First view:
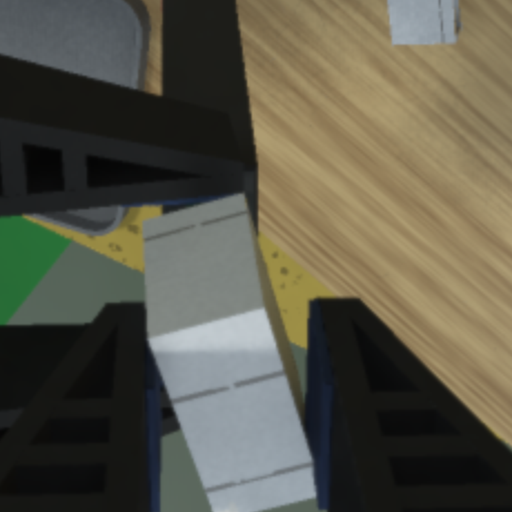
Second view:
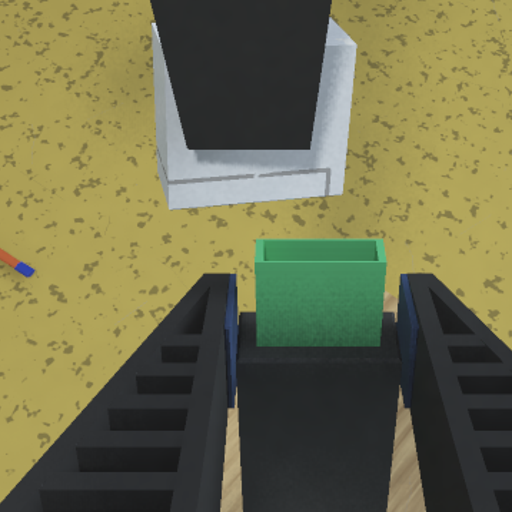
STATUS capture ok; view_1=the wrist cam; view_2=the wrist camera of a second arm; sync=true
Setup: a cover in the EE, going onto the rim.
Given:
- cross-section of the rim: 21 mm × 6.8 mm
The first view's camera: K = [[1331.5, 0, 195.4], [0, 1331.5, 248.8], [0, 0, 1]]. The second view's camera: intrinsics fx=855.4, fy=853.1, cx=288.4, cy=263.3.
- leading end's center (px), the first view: (222, 295)
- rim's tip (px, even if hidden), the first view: (213, 321)
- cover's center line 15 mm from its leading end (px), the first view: (232, 370)
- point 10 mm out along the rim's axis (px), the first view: (216, 363)
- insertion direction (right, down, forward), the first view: [-0.02, -0.49, 0.87]
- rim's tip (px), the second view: (320, 250)
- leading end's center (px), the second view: (248, 184)
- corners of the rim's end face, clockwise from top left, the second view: (255, 238), (383, 238), (386, 262), (254, 262)
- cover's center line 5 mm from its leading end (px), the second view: (249, 155)
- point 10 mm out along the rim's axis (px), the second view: (321, 197)
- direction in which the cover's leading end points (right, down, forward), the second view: [-0.05, 0.83, 0.55]
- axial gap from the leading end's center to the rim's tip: 11.9 mm
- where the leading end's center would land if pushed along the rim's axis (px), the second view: (250, 247)
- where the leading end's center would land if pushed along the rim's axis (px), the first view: (219, 247)
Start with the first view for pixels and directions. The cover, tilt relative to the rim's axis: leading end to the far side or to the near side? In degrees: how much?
3 deg to the near side
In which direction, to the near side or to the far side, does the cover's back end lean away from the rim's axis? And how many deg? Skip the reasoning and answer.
3 deg to the far side
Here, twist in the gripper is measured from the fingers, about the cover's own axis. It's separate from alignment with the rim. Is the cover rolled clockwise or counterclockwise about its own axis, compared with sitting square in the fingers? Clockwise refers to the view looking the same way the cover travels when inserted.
counterclockwise
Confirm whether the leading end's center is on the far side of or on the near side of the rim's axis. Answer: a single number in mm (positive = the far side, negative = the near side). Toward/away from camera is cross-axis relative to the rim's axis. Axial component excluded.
-11.2
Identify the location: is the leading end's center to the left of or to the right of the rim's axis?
right
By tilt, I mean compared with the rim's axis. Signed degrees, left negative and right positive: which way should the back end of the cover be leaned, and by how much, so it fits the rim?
-2°
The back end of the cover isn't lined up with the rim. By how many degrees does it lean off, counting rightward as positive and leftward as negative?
+2°
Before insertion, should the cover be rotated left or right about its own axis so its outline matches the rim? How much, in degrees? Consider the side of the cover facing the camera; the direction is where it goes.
15 deg right
